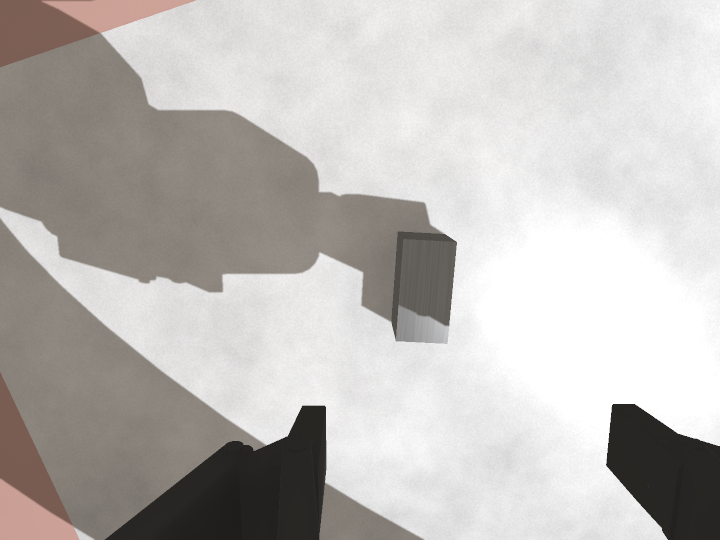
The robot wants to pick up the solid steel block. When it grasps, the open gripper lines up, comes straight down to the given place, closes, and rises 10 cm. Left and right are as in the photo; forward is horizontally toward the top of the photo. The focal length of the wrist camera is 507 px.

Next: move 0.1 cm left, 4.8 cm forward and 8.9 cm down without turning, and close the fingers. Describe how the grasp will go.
It's held firmly, and lifts cleanly.

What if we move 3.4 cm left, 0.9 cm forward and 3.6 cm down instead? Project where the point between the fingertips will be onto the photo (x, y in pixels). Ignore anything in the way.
(353, 363)

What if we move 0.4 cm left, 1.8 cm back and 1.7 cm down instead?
(444, 459)
